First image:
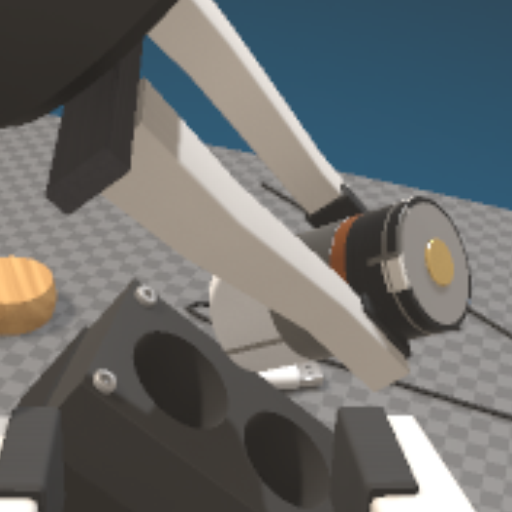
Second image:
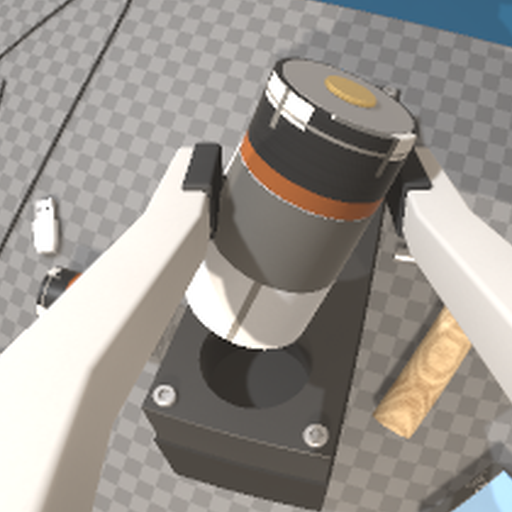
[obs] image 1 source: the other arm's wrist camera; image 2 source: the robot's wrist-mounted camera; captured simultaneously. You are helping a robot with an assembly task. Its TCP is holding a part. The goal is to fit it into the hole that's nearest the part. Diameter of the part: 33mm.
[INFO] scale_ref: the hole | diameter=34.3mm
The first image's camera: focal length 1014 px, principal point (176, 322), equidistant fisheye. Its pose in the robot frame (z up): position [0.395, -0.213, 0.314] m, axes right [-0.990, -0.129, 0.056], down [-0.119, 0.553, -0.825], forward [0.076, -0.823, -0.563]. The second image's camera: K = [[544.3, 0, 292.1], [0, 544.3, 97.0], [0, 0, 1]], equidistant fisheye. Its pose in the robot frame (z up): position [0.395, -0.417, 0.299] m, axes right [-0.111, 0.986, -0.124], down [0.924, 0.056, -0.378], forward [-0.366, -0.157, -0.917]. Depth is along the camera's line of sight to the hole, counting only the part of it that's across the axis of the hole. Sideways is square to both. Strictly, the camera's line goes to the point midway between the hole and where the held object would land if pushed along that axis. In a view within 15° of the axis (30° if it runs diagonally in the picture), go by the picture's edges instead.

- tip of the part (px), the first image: (249, 313)
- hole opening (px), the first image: (181, 378)
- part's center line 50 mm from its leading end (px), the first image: (399, 273)
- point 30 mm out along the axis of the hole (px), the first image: (245, 317)
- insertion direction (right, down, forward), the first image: [-0.58, 0.59, 0.56]
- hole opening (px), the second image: (256, 357)
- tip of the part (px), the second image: (246, 300)
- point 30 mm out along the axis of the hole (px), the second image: (251, 304)
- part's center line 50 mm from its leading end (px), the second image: (327, 138)
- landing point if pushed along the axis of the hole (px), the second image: (252, 355)
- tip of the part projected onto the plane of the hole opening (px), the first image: (183, 376)
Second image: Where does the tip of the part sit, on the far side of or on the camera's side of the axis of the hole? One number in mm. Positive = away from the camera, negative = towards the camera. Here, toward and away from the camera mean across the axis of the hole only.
0.8
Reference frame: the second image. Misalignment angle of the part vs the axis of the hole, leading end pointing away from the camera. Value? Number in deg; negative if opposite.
-10
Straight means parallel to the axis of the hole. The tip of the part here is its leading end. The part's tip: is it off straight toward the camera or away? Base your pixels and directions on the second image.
Toward, by 10°.
